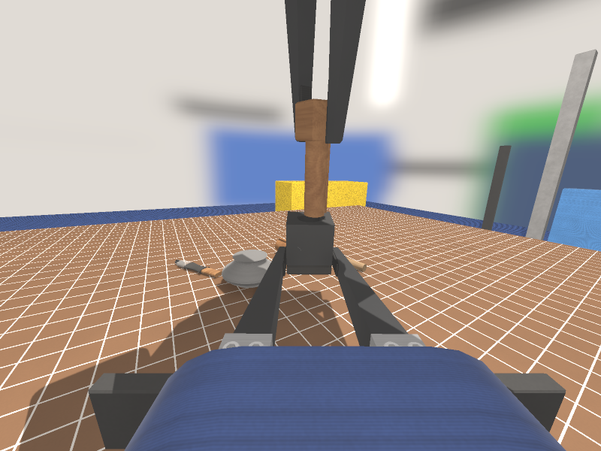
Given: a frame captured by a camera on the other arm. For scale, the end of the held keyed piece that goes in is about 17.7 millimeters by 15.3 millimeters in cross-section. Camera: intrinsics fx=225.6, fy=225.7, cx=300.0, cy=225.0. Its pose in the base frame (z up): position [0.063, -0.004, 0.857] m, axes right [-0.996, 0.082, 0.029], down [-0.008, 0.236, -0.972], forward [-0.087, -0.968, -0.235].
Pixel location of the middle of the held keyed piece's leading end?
(314, 214)

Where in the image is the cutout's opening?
(309, 217)

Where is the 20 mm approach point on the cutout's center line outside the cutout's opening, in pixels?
(310, 192)

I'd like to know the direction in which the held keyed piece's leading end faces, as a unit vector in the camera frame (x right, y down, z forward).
[-0.01, 0.93, 0.37]

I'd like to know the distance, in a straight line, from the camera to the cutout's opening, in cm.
17.3 cm

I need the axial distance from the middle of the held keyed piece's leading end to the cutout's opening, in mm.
3.3

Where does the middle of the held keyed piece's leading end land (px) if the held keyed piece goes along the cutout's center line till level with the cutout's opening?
(313, 218)

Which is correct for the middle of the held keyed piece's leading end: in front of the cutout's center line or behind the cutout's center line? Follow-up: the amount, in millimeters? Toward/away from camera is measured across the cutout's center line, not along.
Unclear from this view: probably between 5.0 mm in front and 5.0 mm behind. A closer look or another angle would help.

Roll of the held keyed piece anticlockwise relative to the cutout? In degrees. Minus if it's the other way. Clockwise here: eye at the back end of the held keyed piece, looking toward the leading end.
29

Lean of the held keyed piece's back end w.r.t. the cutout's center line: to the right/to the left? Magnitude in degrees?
0°

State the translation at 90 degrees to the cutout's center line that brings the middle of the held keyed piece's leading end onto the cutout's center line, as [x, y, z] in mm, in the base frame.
[3.2, -1.1, 0.1]

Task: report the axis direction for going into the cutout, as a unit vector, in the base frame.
[-0.03, -0.15, -0.99]
